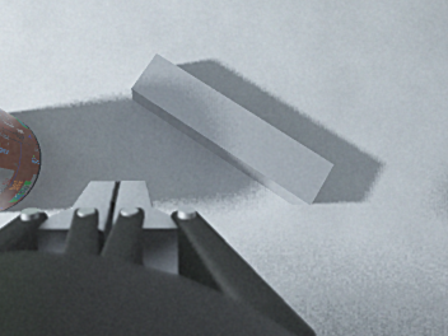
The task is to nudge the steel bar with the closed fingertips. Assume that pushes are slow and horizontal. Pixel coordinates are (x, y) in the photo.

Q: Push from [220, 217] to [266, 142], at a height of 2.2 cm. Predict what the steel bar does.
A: It slides, and turns counterclockwise by about 25° (seen from above).
